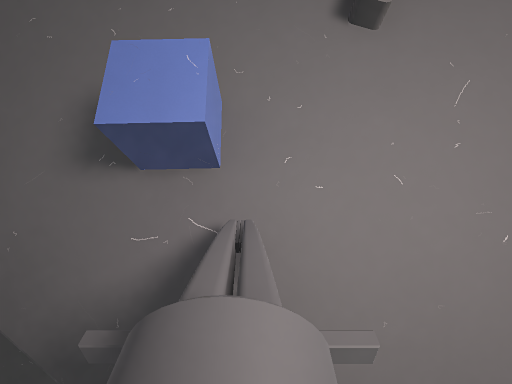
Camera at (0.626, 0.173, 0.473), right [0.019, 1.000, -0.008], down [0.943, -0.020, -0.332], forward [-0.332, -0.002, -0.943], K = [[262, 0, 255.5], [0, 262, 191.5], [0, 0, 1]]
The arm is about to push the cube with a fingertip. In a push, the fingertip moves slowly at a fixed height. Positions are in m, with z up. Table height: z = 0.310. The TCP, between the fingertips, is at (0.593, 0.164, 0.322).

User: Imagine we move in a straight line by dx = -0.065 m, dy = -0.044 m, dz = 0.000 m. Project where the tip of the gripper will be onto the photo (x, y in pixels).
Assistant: (174, 130)

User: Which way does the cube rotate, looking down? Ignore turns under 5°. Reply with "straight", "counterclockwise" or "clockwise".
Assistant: straight

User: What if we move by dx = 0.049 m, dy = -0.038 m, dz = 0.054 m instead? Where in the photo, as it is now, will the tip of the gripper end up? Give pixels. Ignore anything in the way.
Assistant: (113, 340)

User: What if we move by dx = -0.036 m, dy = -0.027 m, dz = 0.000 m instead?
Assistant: (198, 169)
